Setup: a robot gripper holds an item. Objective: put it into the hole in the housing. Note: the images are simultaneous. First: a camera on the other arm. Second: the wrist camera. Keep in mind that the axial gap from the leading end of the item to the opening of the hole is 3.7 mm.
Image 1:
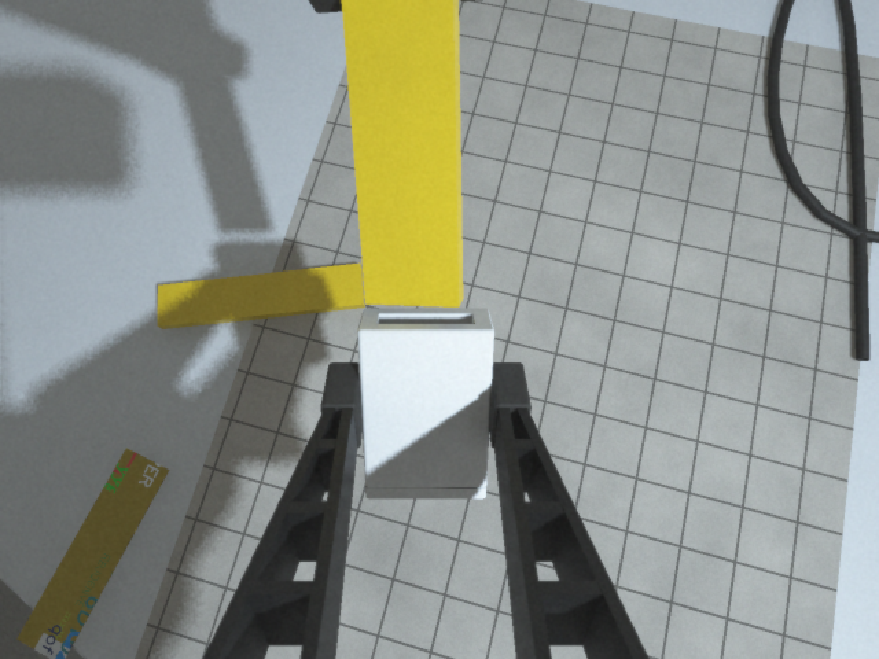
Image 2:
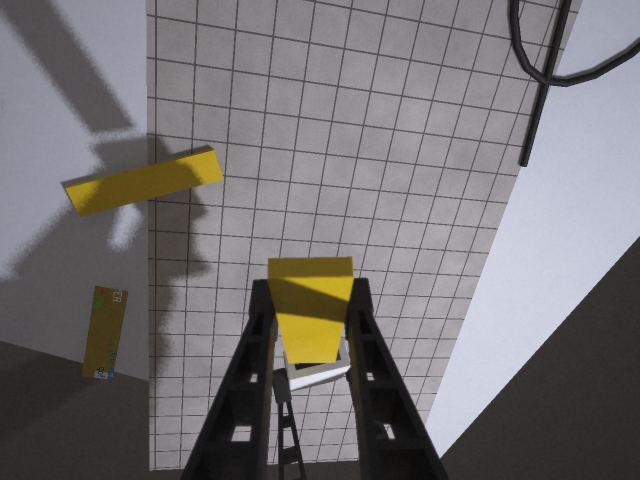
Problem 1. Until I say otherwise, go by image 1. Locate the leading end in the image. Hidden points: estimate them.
(414, 302)
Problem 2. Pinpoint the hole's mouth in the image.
(425, 318)
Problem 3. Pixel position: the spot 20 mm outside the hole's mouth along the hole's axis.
(425, 230)
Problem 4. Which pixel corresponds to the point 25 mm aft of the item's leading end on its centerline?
(409, 187)
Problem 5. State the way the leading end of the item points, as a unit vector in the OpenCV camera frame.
[0.04, 0.93, 0.36]
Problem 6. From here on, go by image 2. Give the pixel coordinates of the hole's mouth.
(317, 358)
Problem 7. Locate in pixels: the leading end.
(311, 356)
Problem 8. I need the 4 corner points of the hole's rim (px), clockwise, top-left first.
(292, 357), (337, 346), (341, 359), (295, 370)
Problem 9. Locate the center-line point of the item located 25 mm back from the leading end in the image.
(311, 343)
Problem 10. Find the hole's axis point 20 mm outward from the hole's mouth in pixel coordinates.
(319, 349)
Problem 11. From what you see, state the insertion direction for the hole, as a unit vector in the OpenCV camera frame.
[-0.04, 0.43, 0.90]
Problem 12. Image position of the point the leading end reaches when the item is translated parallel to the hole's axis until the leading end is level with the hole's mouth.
(311, 358)
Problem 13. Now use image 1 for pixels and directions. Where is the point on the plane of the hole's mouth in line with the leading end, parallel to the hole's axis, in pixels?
(414, 317)
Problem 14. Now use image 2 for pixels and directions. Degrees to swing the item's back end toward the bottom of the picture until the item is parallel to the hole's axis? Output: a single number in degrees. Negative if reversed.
2
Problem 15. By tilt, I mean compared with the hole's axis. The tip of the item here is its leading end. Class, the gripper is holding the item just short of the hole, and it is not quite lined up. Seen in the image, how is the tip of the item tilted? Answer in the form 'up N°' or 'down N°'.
down 2°
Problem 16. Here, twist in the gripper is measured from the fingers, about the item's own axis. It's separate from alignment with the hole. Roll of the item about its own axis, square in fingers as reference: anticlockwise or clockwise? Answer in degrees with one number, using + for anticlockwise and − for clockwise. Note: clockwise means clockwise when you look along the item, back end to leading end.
0
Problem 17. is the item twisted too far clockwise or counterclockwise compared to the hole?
clockwise
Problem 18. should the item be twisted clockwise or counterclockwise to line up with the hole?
counterclockwise
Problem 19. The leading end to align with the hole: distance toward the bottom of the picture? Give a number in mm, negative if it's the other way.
0.0
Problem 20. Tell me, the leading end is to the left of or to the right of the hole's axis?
Left
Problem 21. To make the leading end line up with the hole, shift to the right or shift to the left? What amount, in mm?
2.6 mm right
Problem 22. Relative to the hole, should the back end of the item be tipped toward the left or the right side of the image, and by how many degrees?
Toward the right side, 3 degrees
